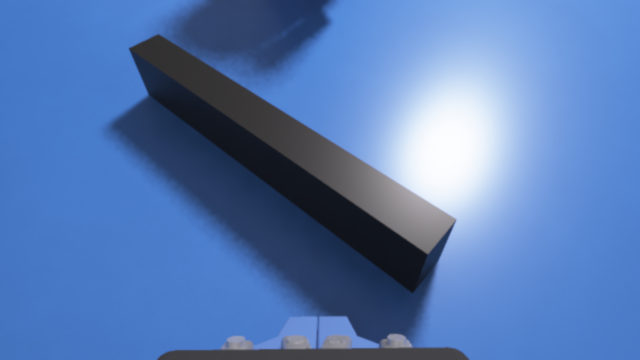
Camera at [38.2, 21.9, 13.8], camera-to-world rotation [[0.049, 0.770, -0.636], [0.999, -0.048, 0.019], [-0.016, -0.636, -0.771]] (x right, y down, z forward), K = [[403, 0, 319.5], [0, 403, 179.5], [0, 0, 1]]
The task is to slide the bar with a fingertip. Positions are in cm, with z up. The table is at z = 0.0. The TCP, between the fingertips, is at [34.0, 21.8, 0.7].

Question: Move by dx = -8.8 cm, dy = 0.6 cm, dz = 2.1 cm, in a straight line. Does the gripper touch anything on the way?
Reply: Yes.

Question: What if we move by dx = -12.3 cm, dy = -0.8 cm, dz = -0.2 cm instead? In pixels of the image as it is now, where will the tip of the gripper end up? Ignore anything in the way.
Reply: [291, 100]
